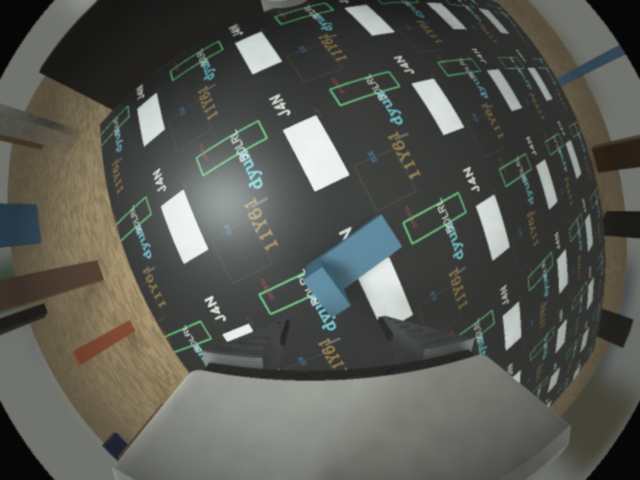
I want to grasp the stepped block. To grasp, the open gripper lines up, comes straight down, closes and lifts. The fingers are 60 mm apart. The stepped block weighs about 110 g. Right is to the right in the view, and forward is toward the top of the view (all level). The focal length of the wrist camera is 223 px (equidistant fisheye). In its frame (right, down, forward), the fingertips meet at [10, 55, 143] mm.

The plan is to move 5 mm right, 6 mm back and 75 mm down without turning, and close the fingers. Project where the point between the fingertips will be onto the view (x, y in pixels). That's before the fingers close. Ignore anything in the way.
[333, 296]

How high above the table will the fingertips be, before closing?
40 mm

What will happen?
It's held firmly, and lifts cleanly.

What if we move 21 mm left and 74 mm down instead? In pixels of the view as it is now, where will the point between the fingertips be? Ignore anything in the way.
[307, 290]

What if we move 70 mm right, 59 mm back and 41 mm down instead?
[401, 353]

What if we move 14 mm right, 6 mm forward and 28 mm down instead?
[349, 299]

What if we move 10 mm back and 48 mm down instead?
[330, 309]
